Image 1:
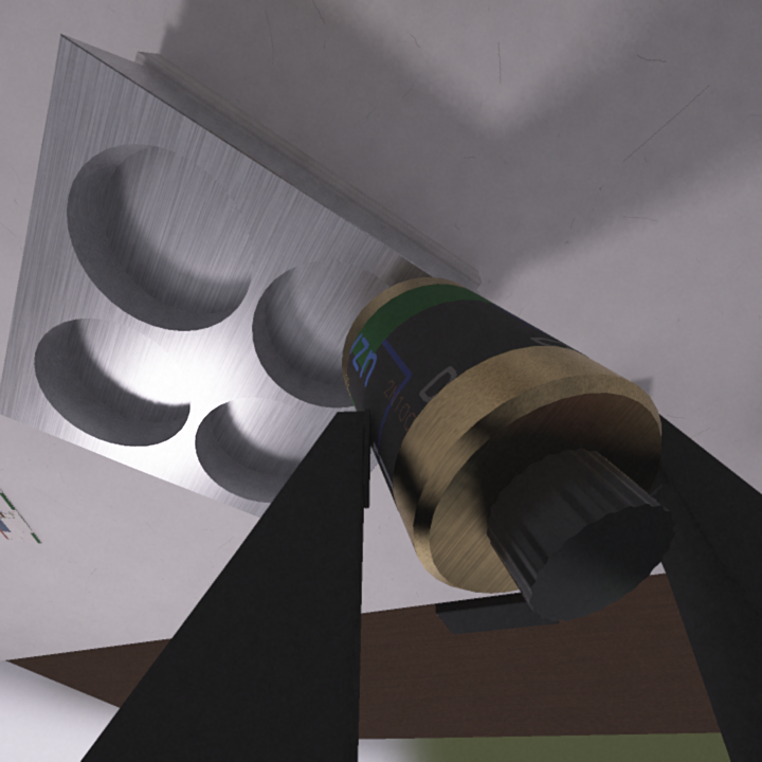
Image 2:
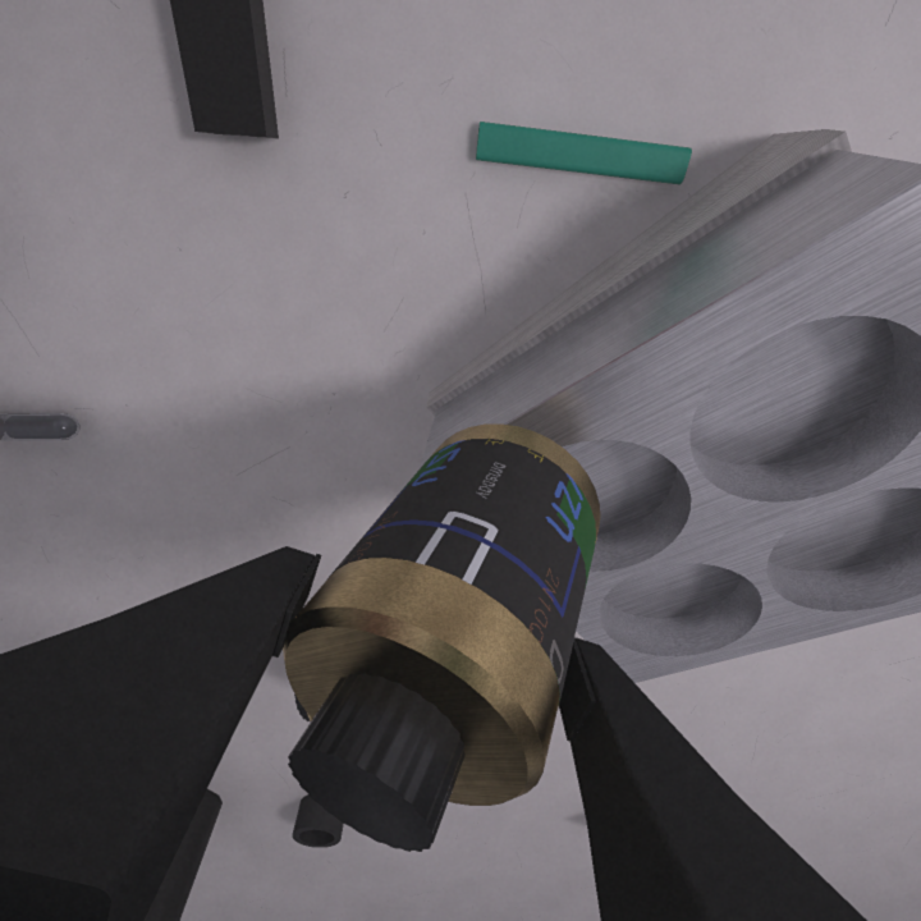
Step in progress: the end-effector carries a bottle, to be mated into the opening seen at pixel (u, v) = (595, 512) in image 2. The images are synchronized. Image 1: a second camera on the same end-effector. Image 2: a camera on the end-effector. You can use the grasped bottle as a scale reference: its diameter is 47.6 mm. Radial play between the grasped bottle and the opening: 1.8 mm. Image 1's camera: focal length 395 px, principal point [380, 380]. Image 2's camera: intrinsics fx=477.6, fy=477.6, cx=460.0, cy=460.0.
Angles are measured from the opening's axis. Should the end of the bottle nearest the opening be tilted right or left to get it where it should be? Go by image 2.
left

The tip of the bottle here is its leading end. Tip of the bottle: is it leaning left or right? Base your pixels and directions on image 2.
Right.

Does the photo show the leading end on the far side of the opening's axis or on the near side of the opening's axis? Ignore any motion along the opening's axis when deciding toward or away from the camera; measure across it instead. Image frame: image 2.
Near side

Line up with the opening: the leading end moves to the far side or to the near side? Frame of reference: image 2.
Far side

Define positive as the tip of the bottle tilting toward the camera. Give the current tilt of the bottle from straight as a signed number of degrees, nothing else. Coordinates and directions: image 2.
-7

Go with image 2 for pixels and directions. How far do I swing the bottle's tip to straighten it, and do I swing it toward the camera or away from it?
7°, toward the camera

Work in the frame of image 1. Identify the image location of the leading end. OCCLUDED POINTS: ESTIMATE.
[417, 354]

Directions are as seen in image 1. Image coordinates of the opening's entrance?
[332, 341]

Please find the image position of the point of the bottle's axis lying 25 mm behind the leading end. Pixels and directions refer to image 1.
[452, 393]

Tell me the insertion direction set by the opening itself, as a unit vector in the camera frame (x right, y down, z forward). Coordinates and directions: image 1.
[0.00, -0.49, 0.87]

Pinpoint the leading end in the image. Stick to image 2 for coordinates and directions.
[509, 500]

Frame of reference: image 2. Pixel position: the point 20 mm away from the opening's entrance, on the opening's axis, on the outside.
[604, 566]

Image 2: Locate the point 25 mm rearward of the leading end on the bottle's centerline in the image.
[478, 563]

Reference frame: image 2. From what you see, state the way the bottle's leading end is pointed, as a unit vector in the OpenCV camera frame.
[0.37, -0.50, 0.78]

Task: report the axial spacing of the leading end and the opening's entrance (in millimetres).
8.1

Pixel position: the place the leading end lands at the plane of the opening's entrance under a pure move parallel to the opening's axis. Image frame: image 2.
[510, 481]

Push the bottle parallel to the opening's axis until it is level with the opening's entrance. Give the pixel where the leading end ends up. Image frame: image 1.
[415, 343]

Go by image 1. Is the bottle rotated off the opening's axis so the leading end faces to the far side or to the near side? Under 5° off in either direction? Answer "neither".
neither

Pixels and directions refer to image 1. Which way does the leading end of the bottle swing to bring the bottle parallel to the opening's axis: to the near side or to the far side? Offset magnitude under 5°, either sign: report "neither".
neither

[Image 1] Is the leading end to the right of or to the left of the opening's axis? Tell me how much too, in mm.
26.8 mm right
